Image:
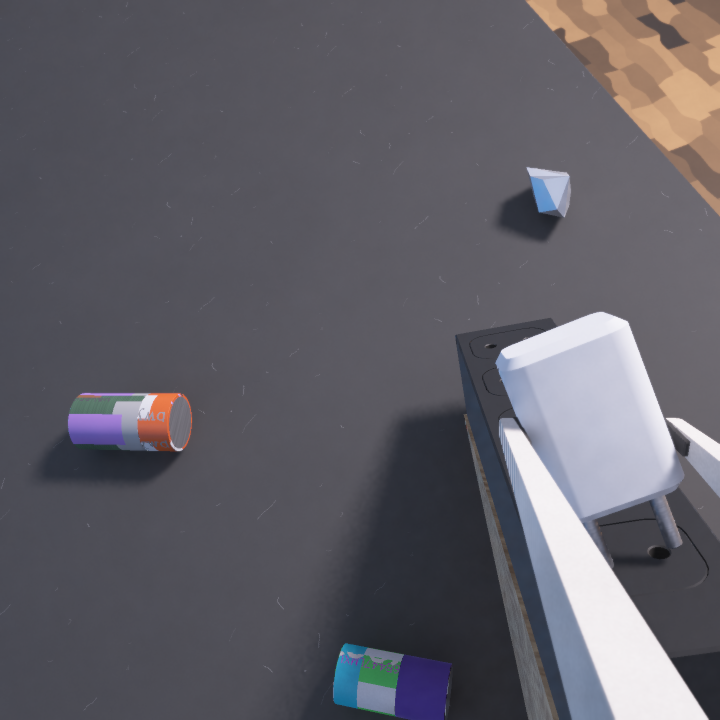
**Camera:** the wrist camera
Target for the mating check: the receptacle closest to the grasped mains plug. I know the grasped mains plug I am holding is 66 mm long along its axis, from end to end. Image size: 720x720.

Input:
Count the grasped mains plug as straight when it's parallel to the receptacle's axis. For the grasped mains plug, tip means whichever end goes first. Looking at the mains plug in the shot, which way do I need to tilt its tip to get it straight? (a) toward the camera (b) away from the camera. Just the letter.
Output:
b

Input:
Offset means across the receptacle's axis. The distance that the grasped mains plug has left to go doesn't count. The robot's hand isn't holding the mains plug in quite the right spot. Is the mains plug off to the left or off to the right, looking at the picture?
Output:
It's off to the right.

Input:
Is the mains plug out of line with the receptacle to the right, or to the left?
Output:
right

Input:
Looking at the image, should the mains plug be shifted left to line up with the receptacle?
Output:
Yes

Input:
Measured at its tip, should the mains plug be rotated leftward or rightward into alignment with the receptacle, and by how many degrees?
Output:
Leftward, 15.7°

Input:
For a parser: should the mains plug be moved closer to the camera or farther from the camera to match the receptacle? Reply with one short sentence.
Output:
It should be moved farther from the camera.

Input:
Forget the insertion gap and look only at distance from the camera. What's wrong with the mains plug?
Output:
Too close to the camera.
